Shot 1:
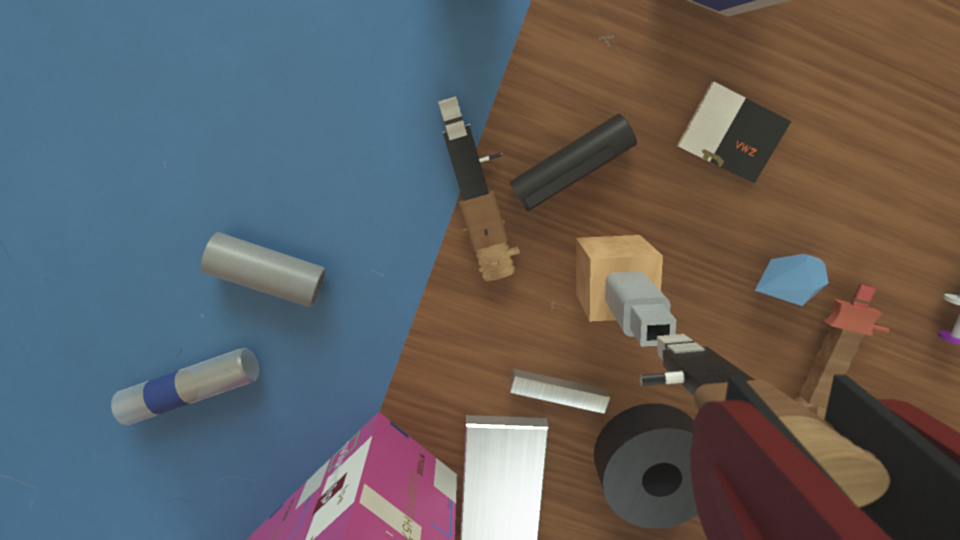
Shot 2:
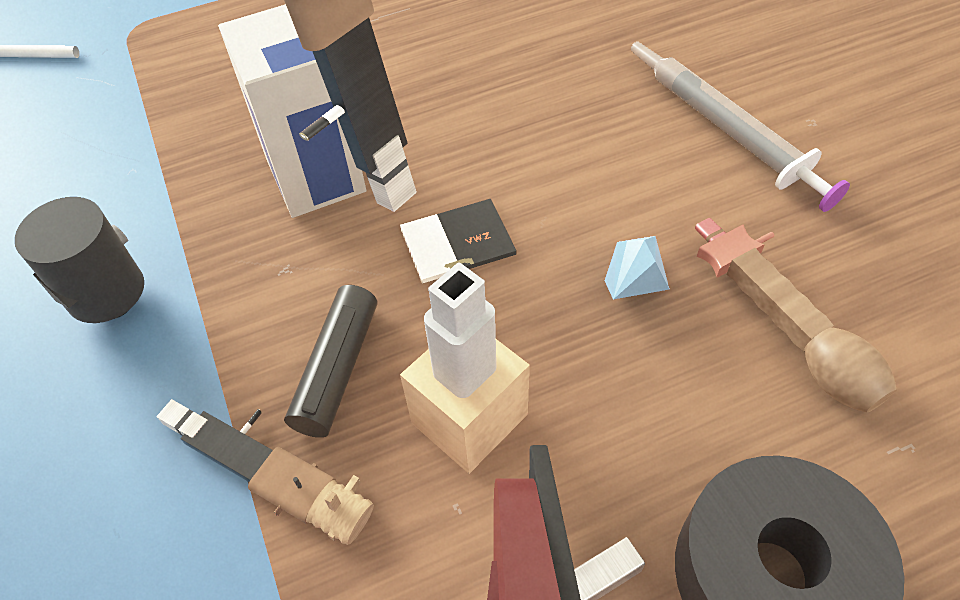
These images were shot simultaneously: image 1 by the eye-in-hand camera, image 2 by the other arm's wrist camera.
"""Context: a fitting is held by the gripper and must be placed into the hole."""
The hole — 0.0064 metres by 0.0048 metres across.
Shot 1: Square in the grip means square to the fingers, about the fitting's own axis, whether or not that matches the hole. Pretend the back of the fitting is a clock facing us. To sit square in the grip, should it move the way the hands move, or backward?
It should move the way the hands move, 5.0°.
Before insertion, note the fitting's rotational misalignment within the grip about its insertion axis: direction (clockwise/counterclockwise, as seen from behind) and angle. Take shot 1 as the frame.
Counterclockwise, 5.0°
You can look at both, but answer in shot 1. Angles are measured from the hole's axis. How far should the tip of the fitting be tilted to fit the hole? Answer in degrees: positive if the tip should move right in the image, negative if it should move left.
-1.6°
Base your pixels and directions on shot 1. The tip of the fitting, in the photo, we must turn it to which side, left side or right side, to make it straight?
left
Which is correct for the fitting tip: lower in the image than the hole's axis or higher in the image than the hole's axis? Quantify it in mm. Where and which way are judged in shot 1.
higher, 8.1 mm
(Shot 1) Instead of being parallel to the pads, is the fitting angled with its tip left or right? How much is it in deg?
right, 1.6°
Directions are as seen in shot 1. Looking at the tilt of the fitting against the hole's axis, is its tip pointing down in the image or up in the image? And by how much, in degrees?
down, 10.3°
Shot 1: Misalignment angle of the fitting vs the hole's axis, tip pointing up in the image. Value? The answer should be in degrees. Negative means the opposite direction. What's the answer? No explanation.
-10.3
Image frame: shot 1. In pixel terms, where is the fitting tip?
(670, 344)
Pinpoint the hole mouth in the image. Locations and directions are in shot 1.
(658, 332)
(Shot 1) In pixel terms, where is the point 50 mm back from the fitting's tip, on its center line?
(775, 430)
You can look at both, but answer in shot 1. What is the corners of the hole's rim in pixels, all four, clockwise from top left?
(647, 325), (670, 324), (669, 339), (646, 340)
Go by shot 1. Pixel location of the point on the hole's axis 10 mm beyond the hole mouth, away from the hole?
(669, 348)
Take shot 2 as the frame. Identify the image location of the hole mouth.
(456, 285)
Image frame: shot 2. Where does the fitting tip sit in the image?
(397, 198)
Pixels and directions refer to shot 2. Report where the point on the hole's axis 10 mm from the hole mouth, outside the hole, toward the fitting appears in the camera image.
(453, 255)
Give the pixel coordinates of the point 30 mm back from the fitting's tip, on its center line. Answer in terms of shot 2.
(348, 56)
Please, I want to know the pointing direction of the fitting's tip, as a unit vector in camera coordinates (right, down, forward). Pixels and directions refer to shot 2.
[0.18, 0.65, 0.74]
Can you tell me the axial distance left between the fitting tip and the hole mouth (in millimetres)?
25.2 mm
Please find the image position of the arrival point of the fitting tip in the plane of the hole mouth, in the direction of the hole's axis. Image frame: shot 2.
(411, 278)
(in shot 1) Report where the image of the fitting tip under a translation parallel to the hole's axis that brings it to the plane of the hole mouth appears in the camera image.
(640, 305)
